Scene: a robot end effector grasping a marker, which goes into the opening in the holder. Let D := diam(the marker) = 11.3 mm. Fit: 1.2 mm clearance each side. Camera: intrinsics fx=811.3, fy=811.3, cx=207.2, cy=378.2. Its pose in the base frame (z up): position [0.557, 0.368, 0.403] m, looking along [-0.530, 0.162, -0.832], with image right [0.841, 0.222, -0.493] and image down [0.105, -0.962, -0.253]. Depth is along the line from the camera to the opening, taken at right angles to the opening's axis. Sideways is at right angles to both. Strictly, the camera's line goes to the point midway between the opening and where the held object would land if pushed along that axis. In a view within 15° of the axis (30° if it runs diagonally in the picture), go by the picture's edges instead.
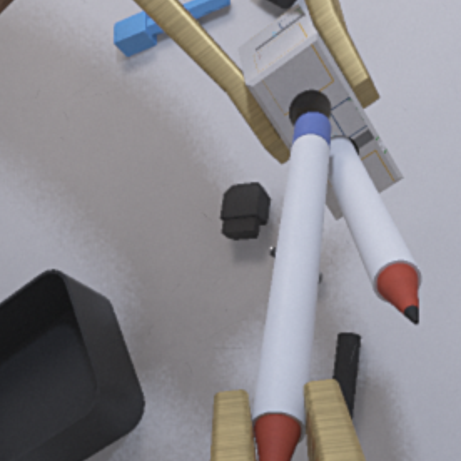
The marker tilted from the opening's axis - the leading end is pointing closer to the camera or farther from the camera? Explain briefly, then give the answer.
Leading end at (313, 127)
50 mm back along its center line: (302, 222)
If it were straight, that would be at (337, 184)
The difference has a component of 21.5 px farther from the camera
At about 3.59 px/mm, that's 21.5 / 3.59 = 6.0 mm
Its tail end leans asin(6.0 / 50) = 7° that way, so its leading end points closer to the camera
Answer: Closer
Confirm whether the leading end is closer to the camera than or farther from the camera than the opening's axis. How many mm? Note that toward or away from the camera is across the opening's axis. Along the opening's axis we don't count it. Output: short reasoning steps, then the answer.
Leading end at (313, 127), opening at (310, 111)
Gap along the axis ≈ 12.0 mm
Pushed straight in, it lands at (308, 117)
Its miss has a component of 3.9 px farther from the camera
Scale that way ≈ 3.09 px/mm
Offset = 3.9 / 3.09 = 1.3 mm
Answer: Farther, 1.3 mm
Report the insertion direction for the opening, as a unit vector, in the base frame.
[-0.51, 0.66, -0.55]
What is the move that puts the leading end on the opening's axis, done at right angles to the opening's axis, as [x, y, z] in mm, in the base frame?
[0.7, 1.3, 0.9]
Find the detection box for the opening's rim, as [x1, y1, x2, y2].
[288, 89, 331, 133]
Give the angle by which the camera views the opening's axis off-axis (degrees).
17°
